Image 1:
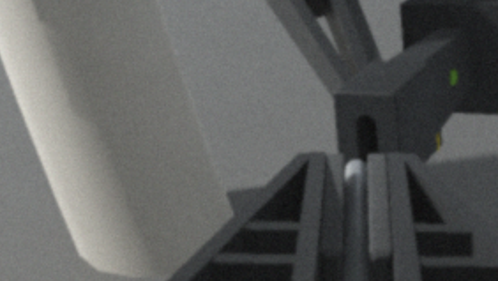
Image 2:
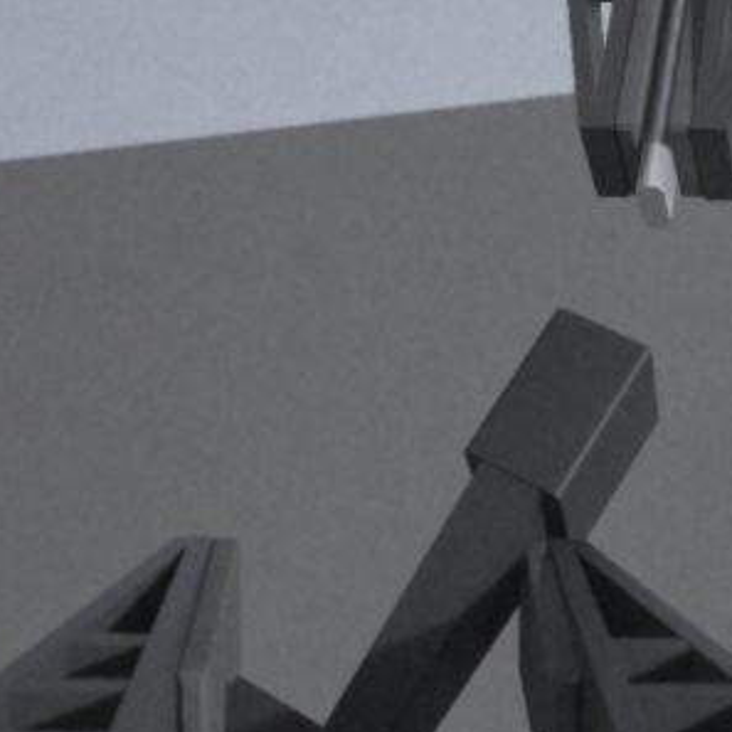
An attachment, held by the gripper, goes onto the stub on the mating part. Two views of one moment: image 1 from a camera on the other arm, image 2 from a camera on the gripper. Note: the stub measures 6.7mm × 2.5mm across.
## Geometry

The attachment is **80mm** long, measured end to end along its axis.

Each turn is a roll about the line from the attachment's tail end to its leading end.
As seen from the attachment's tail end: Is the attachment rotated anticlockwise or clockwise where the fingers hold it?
Anticlockwise
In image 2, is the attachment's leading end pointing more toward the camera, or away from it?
Away
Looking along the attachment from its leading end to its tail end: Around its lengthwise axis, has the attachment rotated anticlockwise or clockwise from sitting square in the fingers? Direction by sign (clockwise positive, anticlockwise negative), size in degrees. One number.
12
